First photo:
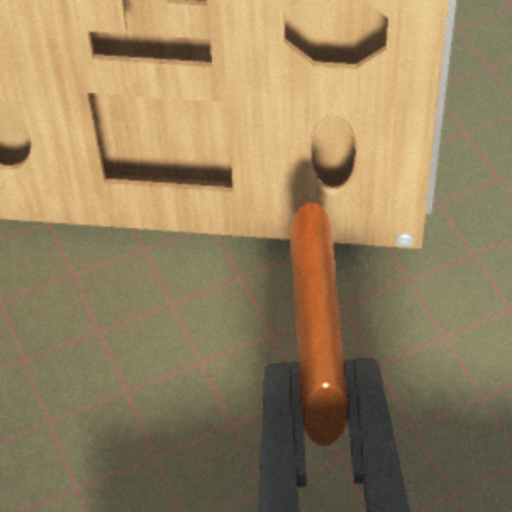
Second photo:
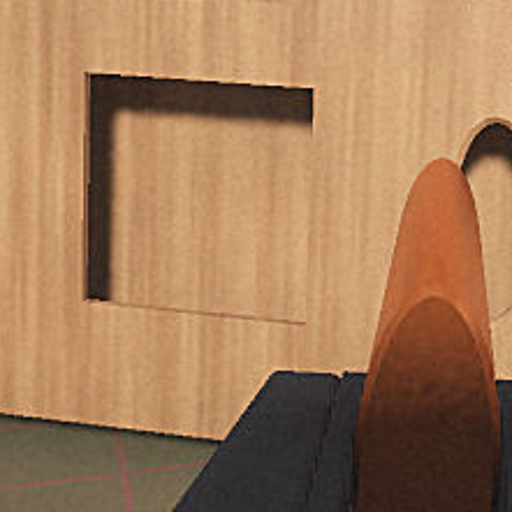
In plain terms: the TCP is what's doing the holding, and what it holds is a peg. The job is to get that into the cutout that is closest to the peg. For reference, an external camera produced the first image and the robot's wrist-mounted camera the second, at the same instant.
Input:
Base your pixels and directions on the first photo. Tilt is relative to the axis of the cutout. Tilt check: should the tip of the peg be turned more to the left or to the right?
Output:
right

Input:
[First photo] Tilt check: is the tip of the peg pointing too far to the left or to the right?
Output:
left

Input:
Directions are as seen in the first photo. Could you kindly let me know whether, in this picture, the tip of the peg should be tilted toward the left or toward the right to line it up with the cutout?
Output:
The tip should be tilted toward the right.

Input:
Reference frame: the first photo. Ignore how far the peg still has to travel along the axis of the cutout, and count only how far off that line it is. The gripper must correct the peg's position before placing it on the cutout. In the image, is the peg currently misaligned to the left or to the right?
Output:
To the left

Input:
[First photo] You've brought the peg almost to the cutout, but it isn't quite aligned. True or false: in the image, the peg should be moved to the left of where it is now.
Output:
False
